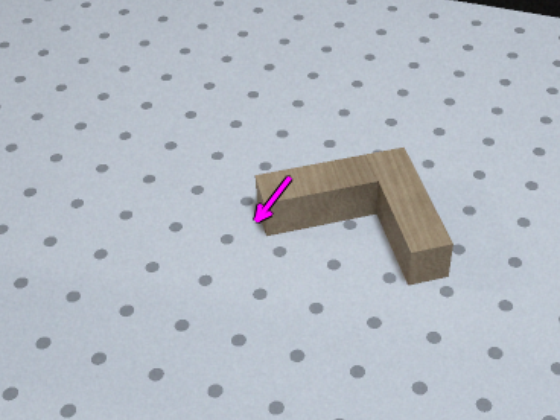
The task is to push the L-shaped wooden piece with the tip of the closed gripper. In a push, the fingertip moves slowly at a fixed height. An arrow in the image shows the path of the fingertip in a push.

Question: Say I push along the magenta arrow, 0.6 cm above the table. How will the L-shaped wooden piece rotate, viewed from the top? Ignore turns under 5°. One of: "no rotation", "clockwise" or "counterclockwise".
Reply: counterclockwise
